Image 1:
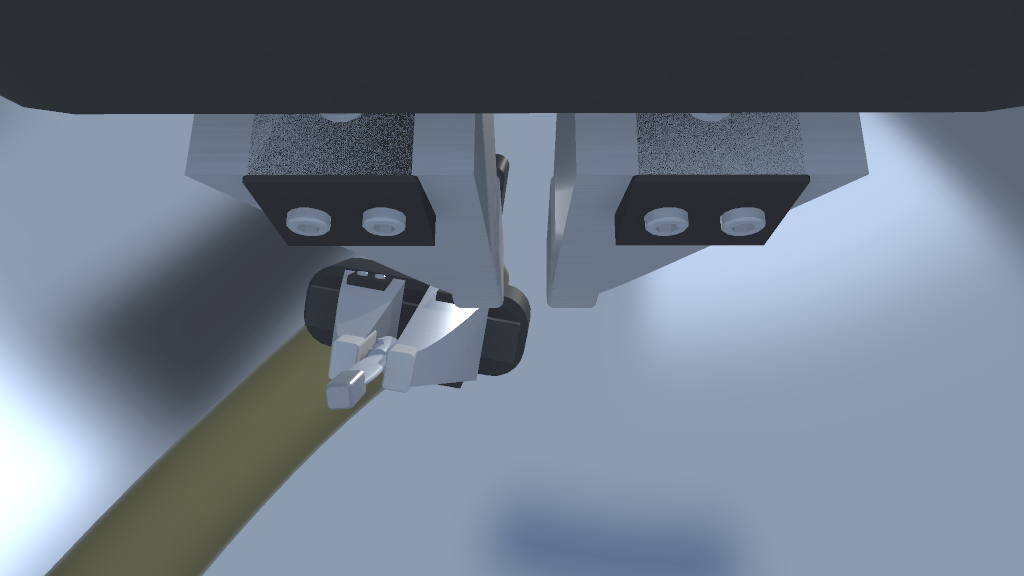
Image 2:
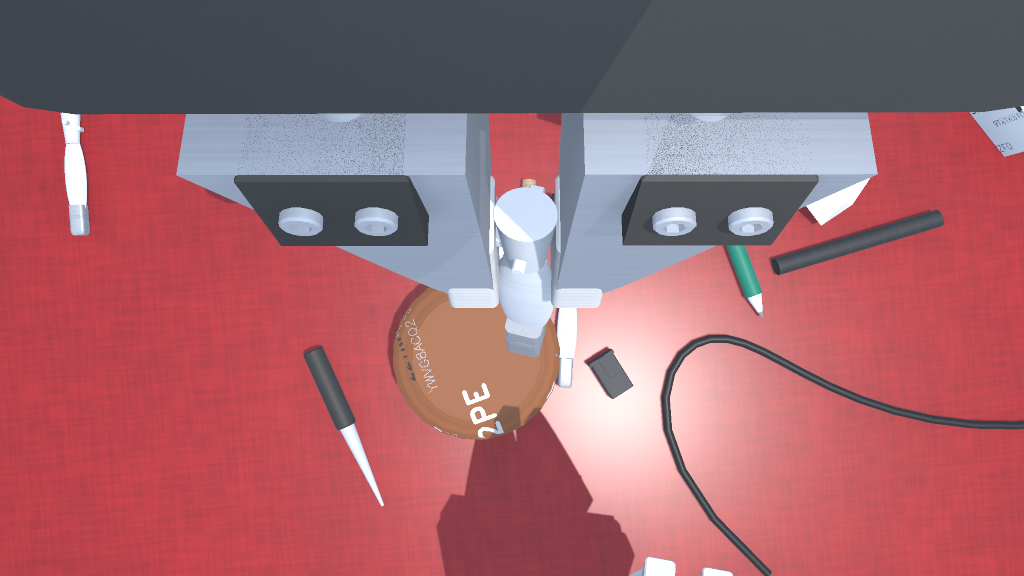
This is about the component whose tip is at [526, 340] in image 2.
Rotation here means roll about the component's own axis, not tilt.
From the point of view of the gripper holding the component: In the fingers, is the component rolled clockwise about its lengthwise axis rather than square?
yes

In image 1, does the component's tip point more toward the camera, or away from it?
toward
